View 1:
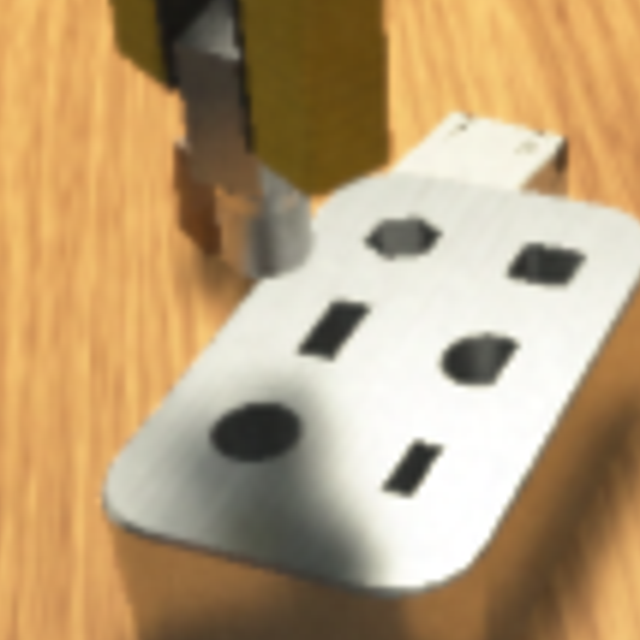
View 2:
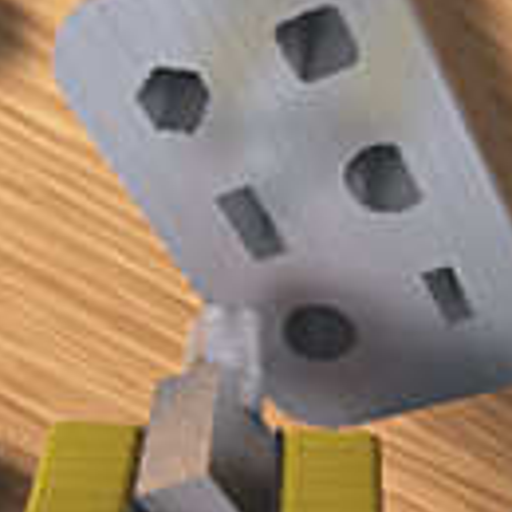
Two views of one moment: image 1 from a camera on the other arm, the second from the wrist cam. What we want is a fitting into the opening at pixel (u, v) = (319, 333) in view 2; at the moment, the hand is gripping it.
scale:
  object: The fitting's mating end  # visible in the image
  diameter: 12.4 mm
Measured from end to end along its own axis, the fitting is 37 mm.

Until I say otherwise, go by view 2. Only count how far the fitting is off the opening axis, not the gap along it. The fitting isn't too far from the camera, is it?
No, it isn't.

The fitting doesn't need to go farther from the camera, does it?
Yes, it does.

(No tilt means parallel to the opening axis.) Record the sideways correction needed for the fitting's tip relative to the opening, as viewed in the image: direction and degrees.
Right, 5°

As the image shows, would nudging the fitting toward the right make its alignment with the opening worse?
No
